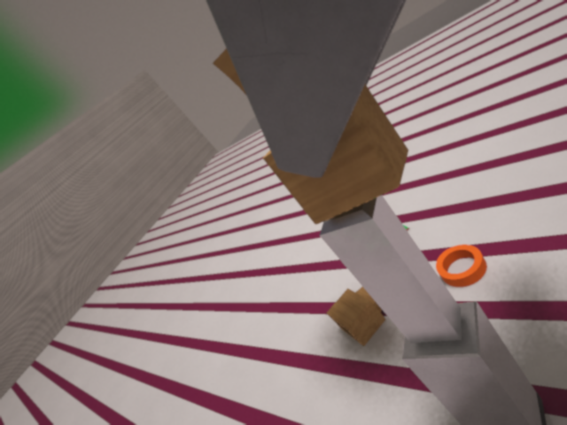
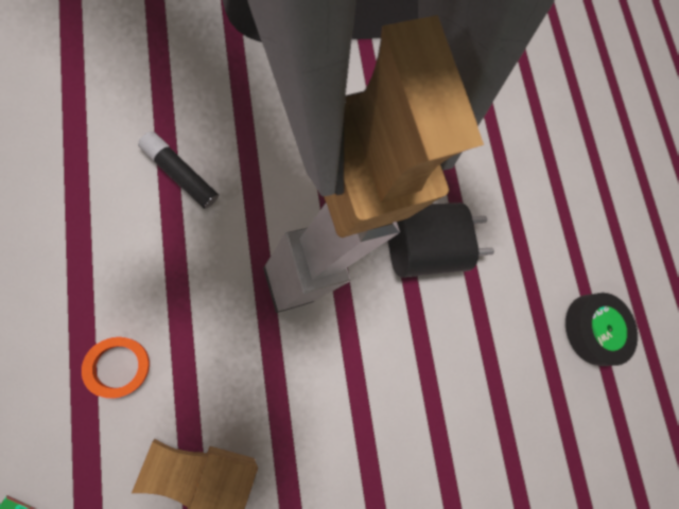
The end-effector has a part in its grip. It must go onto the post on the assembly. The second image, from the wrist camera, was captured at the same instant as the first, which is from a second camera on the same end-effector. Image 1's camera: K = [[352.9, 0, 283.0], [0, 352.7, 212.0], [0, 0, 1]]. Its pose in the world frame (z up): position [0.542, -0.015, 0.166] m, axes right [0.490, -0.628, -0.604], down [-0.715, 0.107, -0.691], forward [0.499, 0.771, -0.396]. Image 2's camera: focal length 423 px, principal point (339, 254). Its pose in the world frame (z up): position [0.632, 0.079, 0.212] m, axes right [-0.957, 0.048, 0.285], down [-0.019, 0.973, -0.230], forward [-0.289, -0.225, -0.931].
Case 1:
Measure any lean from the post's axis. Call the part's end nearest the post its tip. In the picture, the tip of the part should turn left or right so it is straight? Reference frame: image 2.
left
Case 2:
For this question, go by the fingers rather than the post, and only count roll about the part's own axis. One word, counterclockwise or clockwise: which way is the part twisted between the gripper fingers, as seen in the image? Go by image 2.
counterclockwise
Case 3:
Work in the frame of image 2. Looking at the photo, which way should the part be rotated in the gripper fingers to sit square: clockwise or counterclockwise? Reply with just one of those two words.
clockwise
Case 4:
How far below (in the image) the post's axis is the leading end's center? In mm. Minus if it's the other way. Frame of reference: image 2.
-4.8
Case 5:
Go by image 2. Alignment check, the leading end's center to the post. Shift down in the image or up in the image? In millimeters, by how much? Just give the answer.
4.8 mm down
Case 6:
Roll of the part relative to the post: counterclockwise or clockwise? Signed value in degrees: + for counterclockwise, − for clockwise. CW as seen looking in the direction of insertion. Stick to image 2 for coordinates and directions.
+2.2
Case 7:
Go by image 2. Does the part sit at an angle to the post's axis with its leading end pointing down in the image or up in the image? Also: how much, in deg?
6.6 degrees up
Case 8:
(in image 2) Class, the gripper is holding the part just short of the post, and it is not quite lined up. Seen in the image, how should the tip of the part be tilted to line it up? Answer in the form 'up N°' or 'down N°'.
down 6.6°
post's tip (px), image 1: (344, 207)
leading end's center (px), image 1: (361, 187)
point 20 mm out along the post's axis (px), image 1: (298, 147)
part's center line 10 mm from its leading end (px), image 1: (338, 155)
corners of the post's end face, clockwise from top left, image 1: (329, 205), (366, 191), (362, 209), (323, 222)
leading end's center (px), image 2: (360, 180)
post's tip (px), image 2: (373, 204)
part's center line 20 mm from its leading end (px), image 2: (383, 150)
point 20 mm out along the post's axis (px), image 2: (410, 170)
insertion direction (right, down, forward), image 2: [-0.29, 0.23, 0.93]
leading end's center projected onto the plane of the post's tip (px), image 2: (357, 184)
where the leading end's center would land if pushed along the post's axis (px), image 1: (366, 194)
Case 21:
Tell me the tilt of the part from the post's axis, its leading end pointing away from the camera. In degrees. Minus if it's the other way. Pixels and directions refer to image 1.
-9.1
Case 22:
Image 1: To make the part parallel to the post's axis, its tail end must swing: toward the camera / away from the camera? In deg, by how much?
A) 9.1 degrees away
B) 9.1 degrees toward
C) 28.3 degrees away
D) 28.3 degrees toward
B
